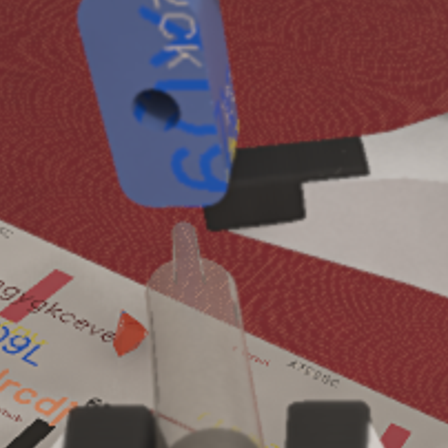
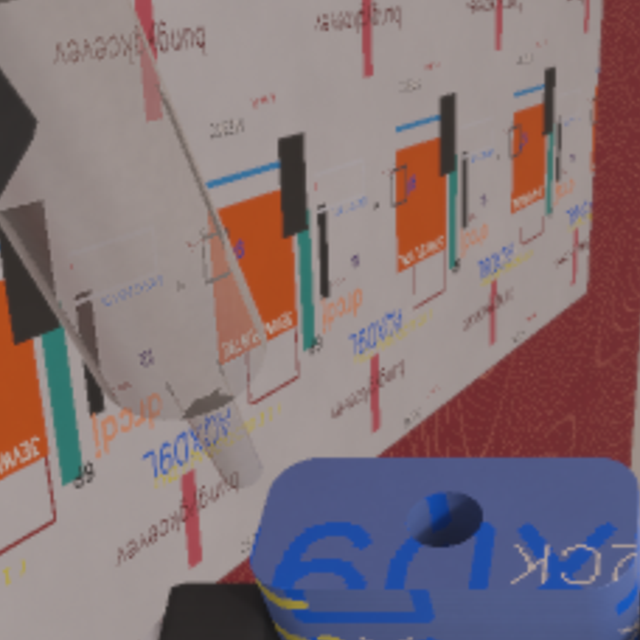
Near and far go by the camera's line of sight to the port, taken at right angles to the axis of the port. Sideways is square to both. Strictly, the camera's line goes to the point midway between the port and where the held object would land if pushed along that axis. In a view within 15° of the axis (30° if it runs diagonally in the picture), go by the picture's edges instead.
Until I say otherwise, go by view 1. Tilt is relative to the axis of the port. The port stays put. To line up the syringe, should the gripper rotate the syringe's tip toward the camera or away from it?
Rotate the tip 7° toward the camera.
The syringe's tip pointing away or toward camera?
away
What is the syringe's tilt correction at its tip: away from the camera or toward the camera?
The tip needs 7° toward the camera.
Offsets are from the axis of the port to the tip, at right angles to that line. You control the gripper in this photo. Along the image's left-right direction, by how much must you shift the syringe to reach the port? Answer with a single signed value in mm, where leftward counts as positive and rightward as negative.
+7.8 mm
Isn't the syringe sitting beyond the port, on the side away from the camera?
Yes
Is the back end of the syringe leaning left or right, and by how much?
Right, 10°
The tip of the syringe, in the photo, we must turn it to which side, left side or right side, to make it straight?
right
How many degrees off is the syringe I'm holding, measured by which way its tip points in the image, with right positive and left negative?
-10°
